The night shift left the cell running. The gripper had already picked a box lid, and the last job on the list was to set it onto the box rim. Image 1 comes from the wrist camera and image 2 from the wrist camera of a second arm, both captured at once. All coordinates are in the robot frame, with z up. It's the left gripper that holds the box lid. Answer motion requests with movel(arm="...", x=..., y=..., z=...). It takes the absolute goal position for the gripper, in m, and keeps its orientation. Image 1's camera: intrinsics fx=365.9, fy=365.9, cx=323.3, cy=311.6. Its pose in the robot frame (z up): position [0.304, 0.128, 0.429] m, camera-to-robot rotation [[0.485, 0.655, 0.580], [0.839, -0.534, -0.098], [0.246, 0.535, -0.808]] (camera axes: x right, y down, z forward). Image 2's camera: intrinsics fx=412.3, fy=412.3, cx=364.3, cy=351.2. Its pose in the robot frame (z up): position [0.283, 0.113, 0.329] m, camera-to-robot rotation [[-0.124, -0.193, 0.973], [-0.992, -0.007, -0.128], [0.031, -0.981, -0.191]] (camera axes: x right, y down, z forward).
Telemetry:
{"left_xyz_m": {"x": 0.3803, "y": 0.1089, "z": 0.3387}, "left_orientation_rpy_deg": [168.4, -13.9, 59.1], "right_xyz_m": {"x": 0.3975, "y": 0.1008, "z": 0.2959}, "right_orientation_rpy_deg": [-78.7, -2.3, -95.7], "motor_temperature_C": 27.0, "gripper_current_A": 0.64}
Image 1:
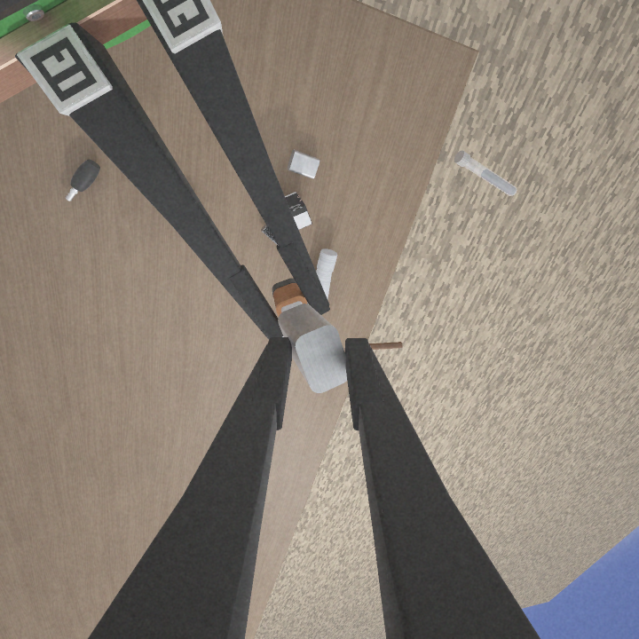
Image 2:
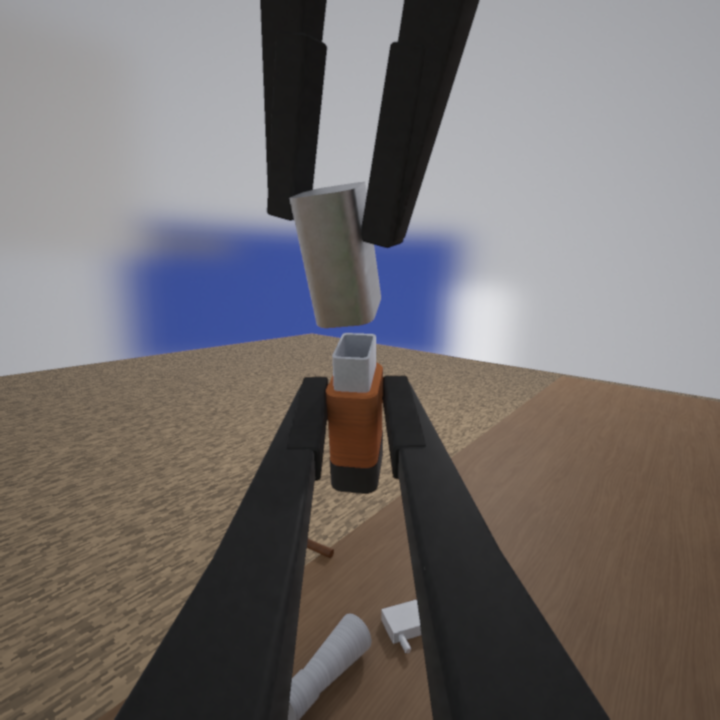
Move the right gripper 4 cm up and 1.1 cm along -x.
movel(arm="right", x=0.3865, y=0.1008, z=0.3359)
